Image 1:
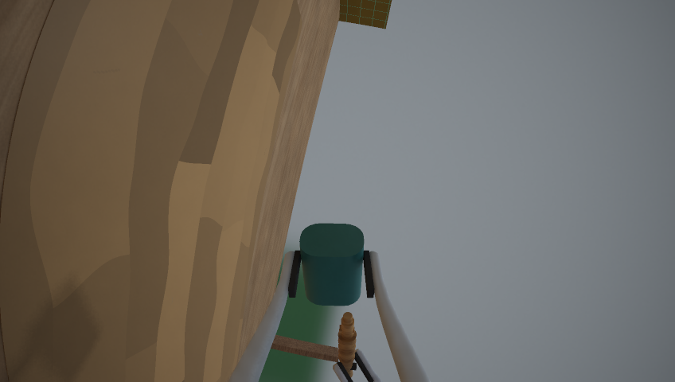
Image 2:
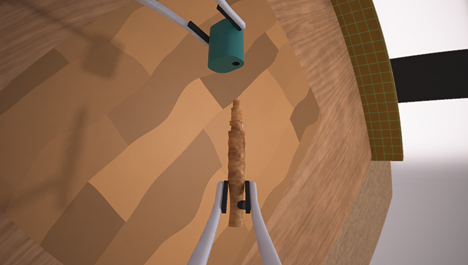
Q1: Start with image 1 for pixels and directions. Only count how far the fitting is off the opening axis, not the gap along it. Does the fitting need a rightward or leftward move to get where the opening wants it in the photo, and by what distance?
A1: Leftward, 1 mm
